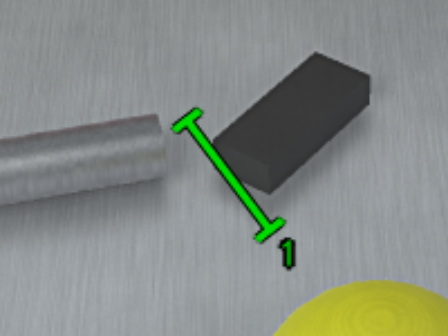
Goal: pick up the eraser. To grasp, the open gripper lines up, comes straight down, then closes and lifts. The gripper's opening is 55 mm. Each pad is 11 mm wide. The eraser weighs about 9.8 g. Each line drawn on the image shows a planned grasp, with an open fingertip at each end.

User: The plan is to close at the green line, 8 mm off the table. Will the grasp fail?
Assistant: Yes
